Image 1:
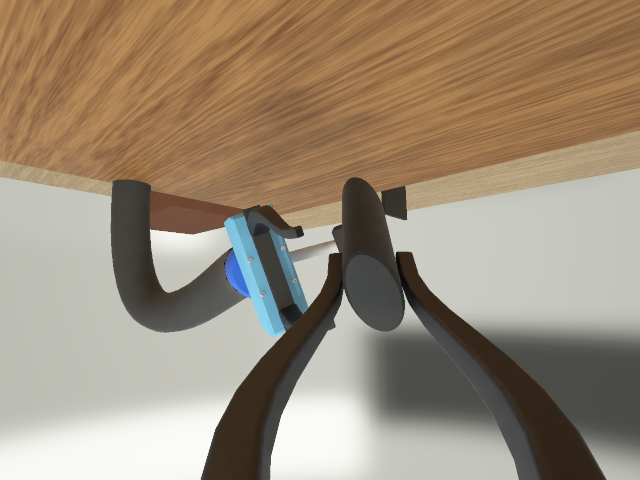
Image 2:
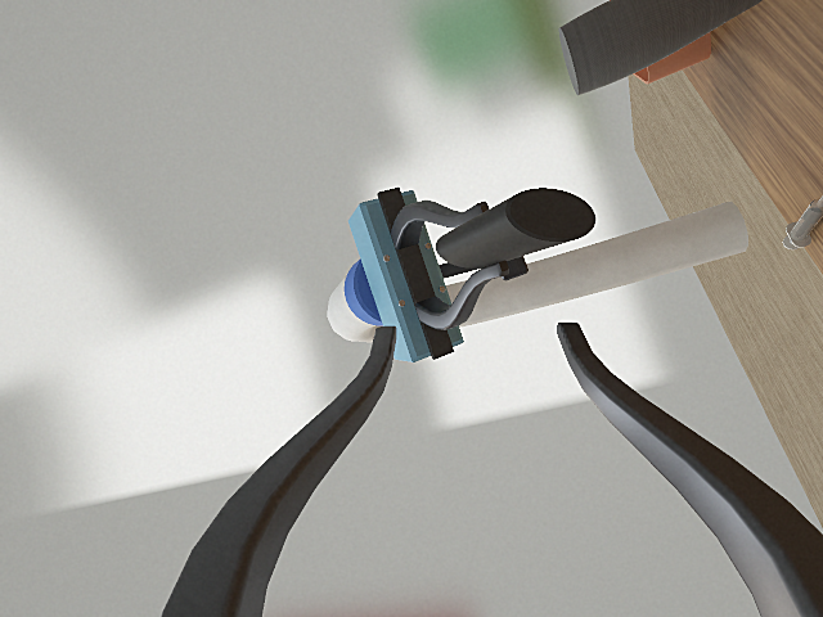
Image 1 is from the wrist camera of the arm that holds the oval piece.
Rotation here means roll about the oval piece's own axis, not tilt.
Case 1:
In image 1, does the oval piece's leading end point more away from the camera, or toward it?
away
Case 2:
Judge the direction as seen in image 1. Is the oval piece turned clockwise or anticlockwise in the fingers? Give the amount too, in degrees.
18° anticlockwise
